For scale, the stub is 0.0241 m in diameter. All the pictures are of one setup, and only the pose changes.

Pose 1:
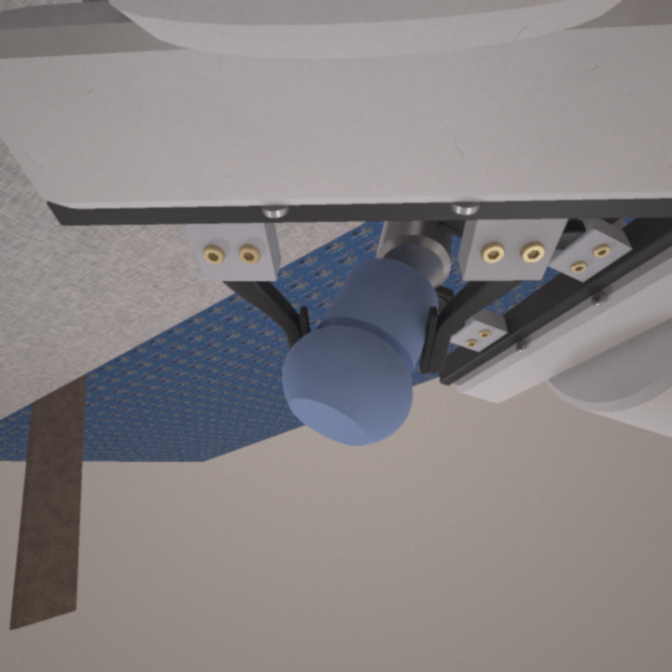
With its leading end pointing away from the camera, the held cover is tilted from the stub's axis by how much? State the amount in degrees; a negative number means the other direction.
-5
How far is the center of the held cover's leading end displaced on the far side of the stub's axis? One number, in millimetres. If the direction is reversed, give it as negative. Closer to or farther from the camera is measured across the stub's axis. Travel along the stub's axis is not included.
4
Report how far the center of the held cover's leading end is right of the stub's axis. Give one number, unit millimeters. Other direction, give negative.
-5
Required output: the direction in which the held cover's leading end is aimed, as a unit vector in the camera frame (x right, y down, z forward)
[0.42, -0.75, 0.51]

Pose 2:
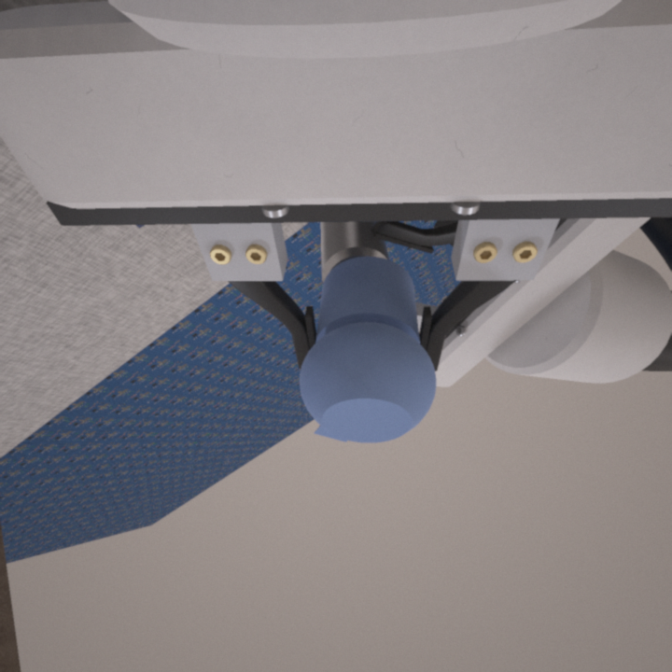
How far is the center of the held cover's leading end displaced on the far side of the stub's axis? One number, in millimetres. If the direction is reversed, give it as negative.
-1
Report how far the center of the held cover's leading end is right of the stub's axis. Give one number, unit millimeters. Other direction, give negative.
3
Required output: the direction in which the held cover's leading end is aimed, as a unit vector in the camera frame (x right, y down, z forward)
[0.06, -0.75, 0.66]

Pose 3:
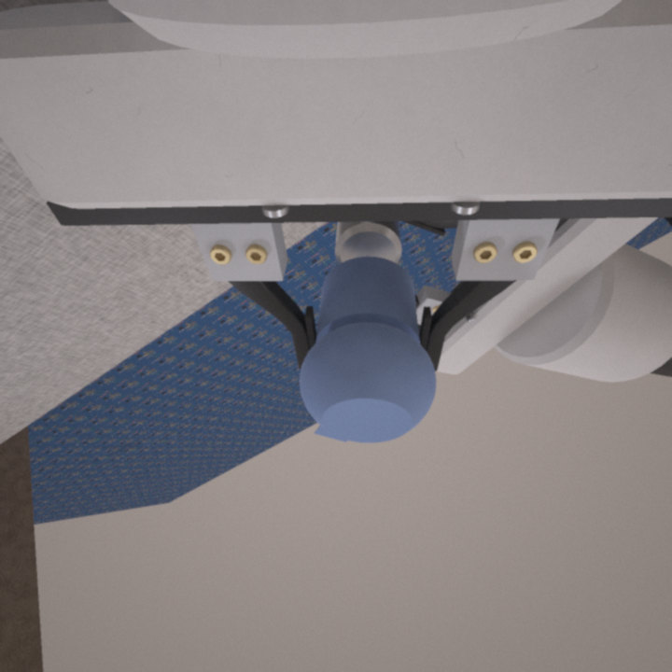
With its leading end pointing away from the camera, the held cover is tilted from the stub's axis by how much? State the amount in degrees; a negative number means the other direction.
0
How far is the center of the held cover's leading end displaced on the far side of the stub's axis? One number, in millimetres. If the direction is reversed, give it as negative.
0
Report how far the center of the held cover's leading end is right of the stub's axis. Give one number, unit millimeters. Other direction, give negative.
0
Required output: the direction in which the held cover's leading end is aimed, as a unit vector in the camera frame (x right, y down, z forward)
[0.06, -0.75, 0.66]

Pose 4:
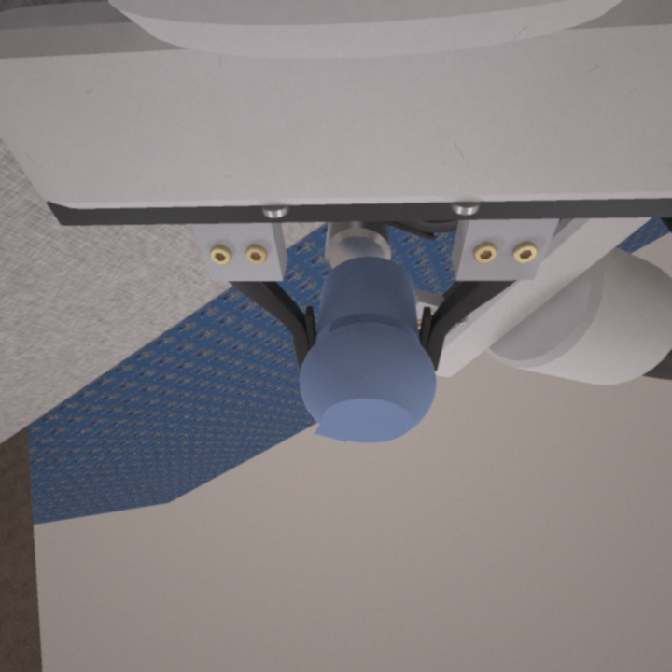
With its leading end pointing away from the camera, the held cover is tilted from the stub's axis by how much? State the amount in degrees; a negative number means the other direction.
0
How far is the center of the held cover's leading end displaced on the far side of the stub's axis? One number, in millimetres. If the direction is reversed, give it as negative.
-1
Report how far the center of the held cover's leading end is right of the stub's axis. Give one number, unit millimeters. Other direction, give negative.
4
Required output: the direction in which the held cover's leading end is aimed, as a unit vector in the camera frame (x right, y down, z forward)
[0.06, -0.75, 0.66]

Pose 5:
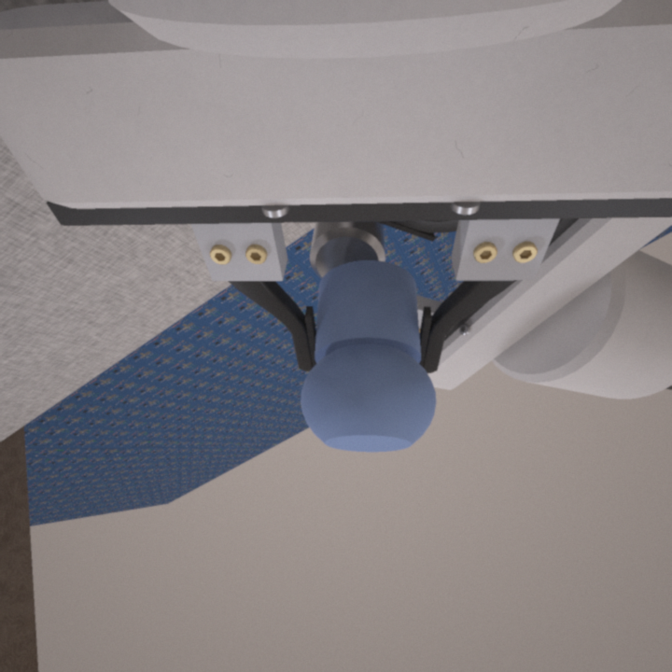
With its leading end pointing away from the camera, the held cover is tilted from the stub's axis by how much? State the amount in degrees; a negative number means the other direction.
-15
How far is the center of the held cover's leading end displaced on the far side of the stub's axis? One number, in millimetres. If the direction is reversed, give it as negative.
4
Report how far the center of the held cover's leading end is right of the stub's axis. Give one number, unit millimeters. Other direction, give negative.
7
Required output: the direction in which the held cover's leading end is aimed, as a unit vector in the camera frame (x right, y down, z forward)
[0.03, -0.90, 0.44]
